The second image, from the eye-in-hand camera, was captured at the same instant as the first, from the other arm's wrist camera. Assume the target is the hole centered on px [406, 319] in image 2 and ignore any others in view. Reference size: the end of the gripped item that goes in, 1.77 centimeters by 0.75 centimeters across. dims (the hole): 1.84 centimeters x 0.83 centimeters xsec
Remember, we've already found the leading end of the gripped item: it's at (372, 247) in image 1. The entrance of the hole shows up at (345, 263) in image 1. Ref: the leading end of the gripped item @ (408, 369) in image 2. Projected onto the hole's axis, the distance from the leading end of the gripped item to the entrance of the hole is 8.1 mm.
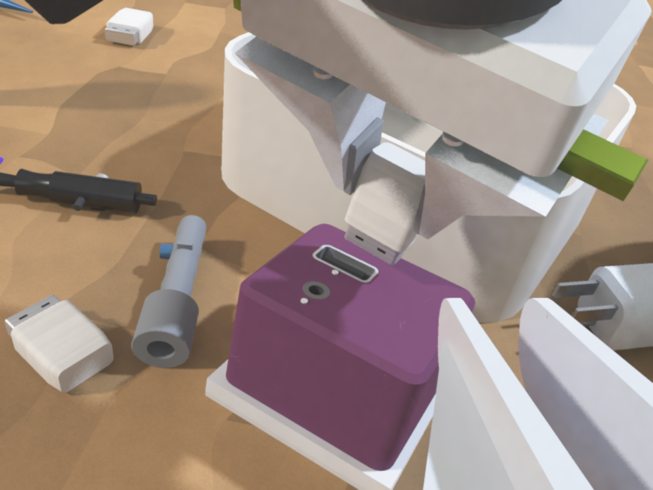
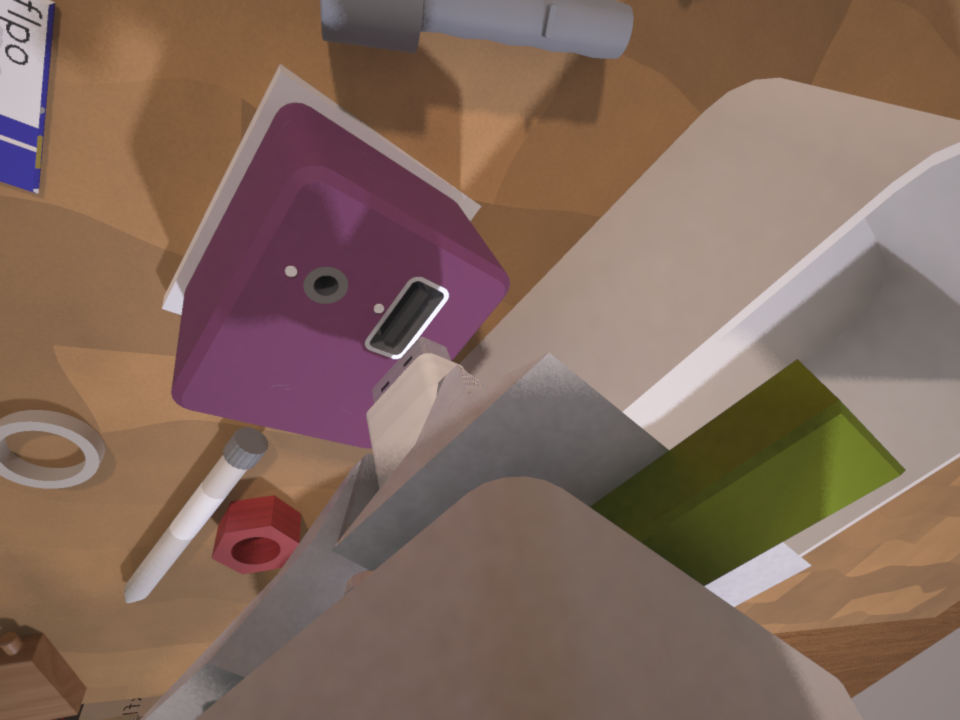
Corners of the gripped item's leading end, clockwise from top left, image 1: (343, 237), (354, 228), (402, 256), (392, 266)
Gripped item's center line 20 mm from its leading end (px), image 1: (394, 193)
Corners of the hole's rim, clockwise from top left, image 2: (415, 278), (446, 294), (398, 356), (366, 345)
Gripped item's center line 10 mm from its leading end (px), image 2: (418, 405)
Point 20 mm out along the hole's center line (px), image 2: (431, 383)
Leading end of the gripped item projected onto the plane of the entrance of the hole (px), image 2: (399, 345)
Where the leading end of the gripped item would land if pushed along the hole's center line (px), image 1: (366, 268)
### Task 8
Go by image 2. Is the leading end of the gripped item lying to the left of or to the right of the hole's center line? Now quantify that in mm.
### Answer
3.2 mm left
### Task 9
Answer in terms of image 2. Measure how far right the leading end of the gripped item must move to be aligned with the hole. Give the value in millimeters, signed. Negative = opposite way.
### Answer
3.2
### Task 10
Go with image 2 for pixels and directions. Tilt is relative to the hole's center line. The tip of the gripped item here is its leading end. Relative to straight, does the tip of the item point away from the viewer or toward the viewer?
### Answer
toward
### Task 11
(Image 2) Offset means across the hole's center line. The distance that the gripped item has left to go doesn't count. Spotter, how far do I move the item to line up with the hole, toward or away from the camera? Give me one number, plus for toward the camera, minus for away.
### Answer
+6.1 mm
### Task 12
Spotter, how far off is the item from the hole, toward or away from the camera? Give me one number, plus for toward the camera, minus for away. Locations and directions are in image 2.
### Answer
-6.1 mm
